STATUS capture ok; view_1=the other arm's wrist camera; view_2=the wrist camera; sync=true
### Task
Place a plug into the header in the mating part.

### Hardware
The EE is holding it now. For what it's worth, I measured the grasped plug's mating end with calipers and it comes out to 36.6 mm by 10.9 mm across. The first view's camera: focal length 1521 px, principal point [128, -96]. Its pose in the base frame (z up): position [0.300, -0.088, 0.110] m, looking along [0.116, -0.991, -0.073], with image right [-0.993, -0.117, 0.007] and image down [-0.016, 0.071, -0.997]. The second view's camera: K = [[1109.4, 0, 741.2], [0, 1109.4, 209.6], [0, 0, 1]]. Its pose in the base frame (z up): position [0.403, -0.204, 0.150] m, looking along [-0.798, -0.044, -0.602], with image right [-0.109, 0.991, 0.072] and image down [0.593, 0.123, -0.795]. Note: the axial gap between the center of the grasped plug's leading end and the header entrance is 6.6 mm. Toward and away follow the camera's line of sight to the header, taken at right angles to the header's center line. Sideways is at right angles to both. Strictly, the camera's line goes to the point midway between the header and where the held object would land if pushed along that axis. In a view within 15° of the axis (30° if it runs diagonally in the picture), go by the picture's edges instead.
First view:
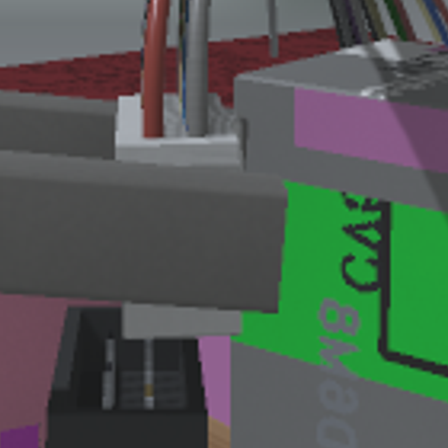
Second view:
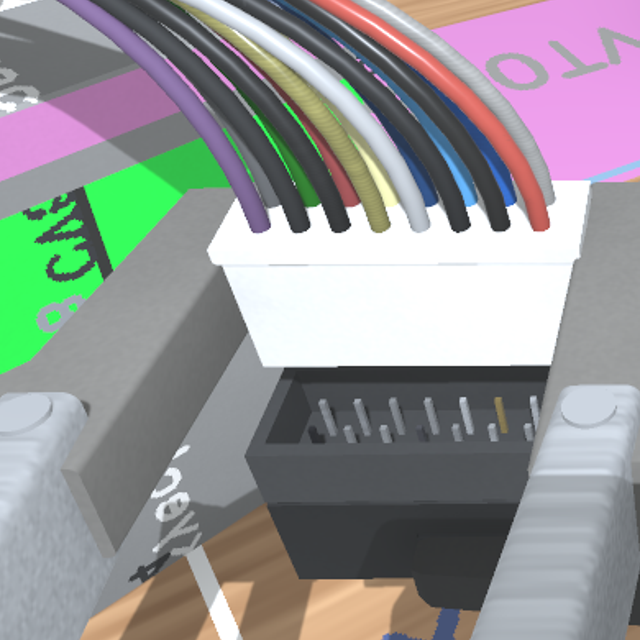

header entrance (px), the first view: [128, 353]
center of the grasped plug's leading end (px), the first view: [177, 289]
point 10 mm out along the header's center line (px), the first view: [128, 256]
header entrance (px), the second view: [438, 404]
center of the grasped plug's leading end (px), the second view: [436, 332]
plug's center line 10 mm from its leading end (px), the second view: [420, 269]
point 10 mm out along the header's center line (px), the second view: [422, 342]
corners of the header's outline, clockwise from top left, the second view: [296, 371], [602, 367], [592, 440], [264, 444]
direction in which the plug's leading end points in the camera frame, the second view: [0.00, 0.77, 0.64]
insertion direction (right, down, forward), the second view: [0.02, 0.79, 0.61]
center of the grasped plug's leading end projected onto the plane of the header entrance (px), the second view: [446, 372]
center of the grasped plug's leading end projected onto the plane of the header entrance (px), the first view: [177, 352]

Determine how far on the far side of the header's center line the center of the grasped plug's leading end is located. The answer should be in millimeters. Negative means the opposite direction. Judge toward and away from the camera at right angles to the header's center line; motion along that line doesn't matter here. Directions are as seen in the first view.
0.2

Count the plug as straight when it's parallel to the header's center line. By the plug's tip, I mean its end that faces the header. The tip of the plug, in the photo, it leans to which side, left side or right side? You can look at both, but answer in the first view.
right

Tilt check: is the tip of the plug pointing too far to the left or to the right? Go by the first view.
right

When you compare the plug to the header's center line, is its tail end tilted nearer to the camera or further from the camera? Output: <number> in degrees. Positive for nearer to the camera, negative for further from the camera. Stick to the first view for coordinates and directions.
1.0

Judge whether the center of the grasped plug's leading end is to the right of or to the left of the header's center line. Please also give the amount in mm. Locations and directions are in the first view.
5.1 mm right

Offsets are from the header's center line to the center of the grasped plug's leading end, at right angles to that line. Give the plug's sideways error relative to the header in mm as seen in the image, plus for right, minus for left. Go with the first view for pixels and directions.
+5.1 mm

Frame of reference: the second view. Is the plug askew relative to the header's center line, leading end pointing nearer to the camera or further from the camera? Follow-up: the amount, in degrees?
2.1 degrees further
